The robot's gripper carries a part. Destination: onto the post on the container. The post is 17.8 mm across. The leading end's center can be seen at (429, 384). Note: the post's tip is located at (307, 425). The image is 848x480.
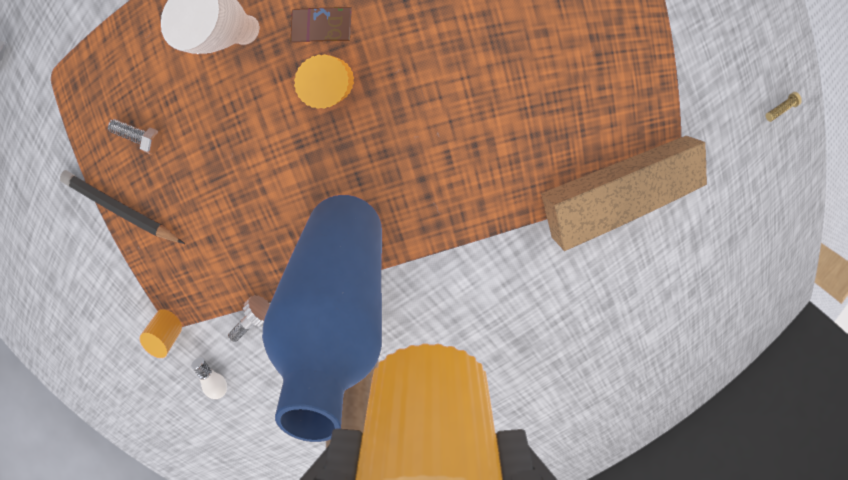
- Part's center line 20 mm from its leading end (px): (429, 473)
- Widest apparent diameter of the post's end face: 67 px
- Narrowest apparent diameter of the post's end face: 35 px
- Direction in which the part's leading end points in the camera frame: [0.01, -0.44, 0.90]
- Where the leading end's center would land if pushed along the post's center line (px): (425, 358)
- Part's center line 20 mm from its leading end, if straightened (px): (443, 472)
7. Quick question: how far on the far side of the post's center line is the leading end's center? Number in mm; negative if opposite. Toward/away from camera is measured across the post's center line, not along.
-28
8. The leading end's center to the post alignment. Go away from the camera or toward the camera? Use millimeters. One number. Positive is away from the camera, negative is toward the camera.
28
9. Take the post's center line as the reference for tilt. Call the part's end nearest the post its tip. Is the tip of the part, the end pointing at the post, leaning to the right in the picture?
Yes
